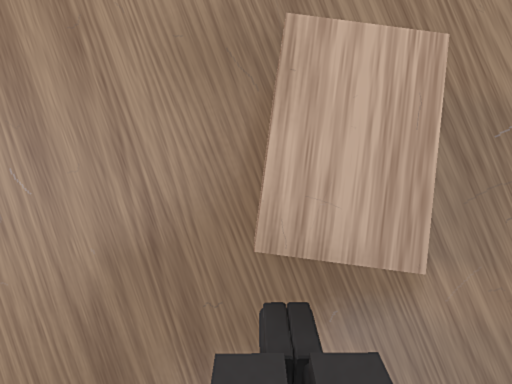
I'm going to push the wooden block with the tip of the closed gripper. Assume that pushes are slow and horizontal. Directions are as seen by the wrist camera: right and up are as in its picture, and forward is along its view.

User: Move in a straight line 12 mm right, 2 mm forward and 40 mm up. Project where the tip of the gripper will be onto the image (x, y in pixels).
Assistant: (320, 204)

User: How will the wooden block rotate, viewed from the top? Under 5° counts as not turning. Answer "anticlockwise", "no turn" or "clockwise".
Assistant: no turn

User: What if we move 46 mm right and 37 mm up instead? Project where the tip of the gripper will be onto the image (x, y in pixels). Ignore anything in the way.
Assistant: (425, 213)
